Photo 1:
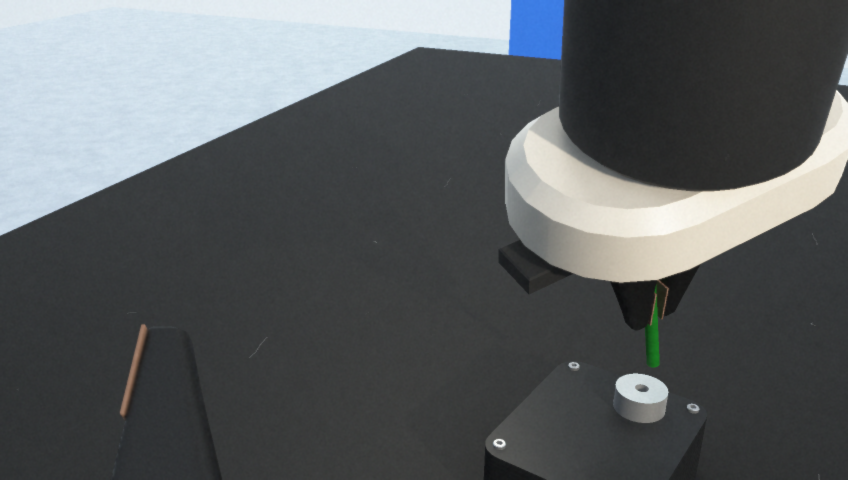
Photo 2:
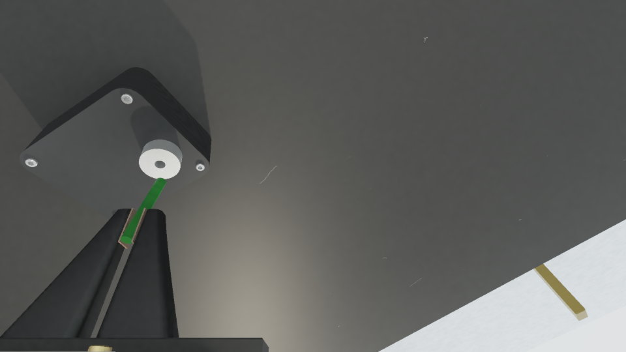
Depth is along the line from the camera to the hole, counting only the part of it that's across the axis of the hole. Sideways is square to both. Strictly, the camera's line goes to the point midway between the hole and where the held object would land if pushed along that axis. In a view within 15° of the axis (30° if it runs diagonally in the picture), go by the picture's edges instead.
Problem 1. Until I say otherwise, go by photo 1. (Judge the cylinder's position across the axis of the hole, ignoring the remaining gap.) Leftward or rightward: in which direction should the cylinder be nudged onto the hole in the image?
Leftward
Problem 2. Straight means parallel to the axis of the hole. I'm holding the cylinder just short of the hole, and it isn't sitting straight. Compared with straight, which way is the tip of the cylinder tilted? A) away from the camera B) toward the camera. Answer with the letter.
A
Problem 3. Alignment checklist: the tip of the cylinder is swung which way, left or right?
right
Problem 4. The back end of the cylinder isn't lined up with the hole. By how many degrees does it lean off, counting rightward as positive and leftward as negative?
-8°
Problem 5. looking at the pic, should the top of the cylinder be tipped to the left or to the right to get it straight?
right
